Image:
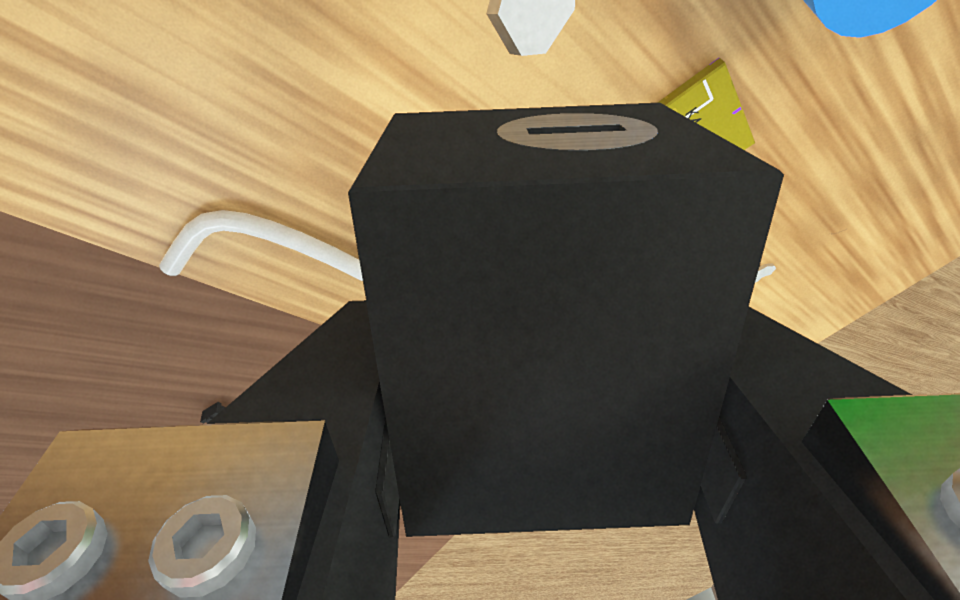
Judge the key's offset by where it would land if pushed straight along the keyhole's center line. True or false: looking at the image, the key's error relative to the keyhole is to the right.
False
